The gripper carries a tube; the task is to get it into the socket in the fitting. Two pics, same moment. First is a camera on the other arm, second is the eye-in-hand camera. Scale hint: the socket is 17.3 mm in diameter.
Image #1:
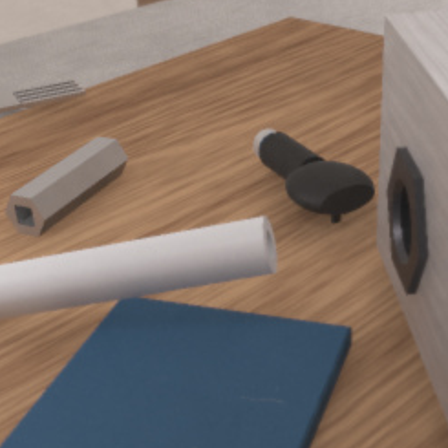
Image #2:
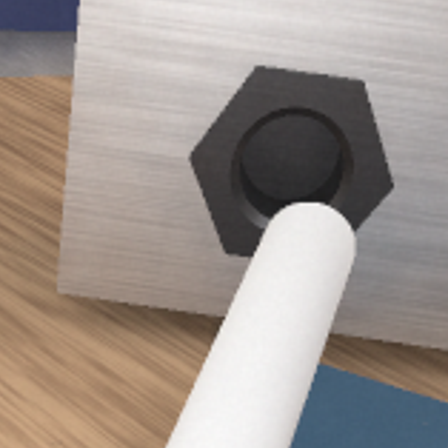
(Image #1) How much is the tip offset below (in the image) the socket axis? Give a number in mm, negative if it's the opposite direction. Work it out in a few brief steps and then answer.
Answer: Tip at (270, 244), socket at (401, 221)
Gap along the axis ≈ 31.3 mm
Pushed straight in, it lands at (403, 234)
Its miss has a component of 13.2 px toward the bottom of the picture
Scale that way ≈ 4.28 px/mm
Offset = 13.2 / 4.28 = 3.1 mm
Answer: +3.1
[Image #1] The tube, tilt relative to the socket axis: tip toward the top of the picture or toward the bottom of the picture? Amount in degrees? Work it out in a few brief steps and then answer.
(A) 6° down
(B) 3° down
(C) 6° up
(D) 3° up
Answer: Tip at (270, 244)
50 mm back along its center line: (73, 279)
If it were straight, that would be at (55, 261)
The difference has a component of 20.5 px toward the bottom of the picture
At about 4.19 px/mm, that's 20.5 / 4.19 = 4.9 mm
Its tail end leans asin(4.9 / 50) = 6° that way, so its tip points toward the top of the picture
Answer: C
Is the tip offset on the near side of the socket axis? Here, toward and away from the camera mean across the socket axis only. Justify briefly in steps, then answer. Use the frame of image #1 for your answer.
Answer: Image #1: tip at (270, 244), socket at (401, 221)
Image #2: tip at (309, 246), socket at (291, 172)
Let g be the gap along the axis, d the offset away from image #1's camera, and s the offset downward in image #1
s ≈ 3.1 mm
In image #1 it looks 30.3 mm out along the axis: 0.98 g + 0.21 d = 30.3
In image #2 it looks 2.1 mm across the axis (right is positive): -0.97 d + 0.24 s = 2.1
Solving: g = 31.2 mm, d = -1.4 mm
Answer: yes
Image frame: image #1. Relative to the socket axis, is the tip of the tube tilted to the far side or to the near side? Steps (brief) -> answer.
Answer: If it were straight, the tube would be seen about 86° from end-on
It's seen about 101° from end-on
Its tail end leans 101 - 86 = 15° to the far side, so its tip points to the near side
Answer: near side
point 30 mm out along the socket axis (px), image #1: (274, 231)
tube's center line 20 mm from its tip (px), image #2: (280, 318)
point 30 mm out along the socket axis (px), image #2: (293, 227)
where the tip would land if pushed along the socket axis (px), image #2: (304, 187)
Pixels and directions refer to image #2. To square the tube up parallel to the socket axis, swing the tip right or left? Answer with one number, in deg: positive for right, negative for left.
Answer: -11
